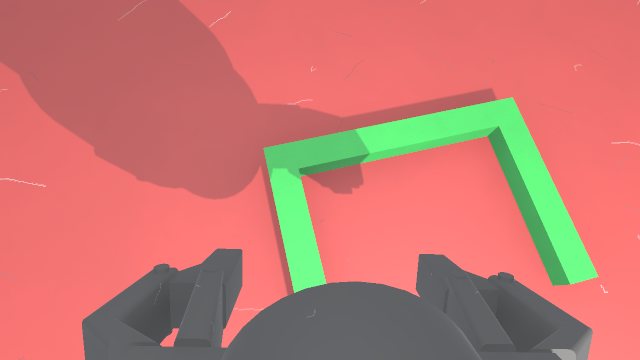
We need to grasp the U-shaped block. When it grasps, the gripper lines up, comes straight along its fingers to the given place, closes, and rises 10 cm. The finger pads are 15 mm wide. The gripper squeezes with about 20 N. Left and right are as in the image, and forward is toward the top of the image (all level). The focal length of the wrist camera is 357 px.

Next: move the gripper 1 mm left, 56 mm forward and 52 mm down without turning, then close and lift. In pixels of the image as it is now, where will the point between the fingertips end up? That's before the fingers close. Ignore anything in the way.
(320, 176)

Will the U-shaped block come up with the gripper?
Yes

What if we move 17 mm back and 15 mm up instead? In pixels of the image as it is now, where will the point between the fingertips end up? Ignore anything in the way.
(334, 318)

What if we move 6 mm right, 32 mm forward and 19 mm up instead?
(348, 174)

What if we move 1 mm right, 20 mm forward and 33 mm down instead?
(326, 233)

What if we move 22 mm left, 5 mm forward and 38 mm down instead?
(279, 267)

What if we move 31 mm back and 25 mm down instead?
(327, 350)

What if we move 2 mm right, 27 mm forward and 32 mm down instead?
(329, 219)

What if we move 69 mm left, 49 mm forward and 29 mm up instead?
(133, 113)
